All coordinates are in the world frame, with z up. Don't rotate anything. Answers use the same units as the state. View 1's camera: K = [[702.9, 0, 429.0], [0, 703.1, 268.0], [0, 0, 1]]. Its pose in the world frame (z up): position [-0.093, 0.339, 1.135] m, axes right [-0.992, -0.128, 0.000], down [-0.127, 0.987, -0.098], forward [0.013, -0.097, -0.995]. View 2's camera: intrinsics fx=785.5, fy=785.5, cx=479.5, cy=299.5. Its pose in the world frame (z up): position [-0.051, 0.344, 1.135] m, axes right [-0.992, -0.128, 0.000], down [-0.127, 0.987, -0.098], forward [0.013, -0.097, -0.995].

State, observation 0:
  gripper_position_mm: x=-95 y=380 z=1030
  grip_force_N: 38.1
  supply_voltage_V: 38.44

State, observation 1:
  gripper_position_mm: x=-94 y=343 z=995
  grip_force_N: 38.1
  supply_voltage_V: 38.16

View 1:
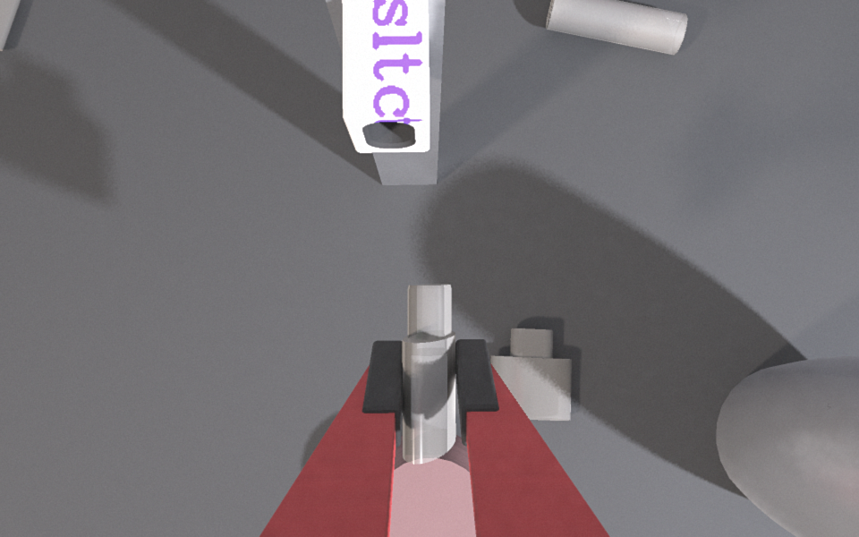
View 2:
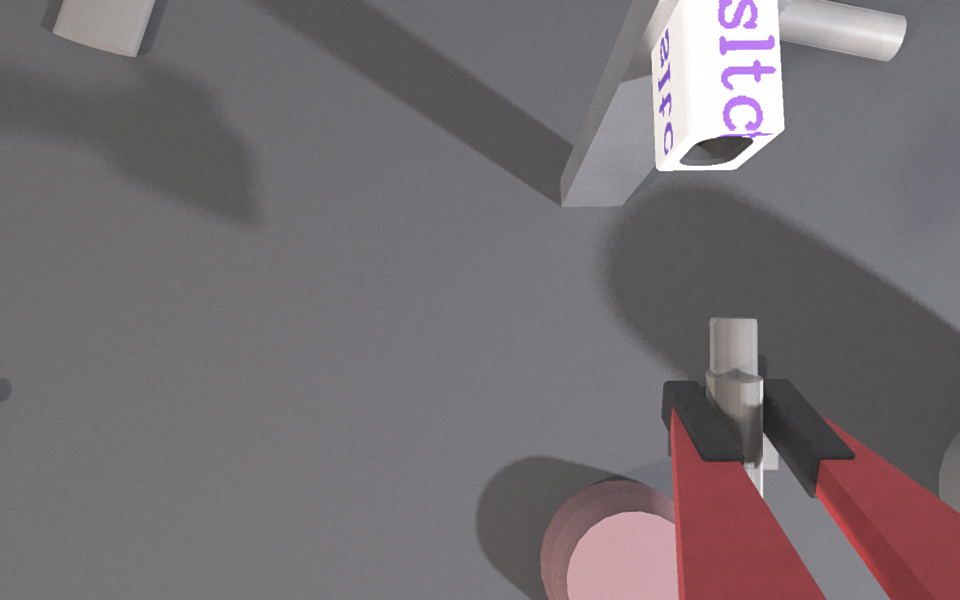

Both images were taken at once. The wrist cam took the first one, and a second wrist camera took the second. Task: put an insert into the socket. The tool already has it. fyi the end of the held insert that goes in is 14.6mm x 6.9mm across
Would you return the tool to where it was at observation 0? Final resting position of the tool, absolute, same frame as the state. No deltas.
x=-95 y=380 z=1030
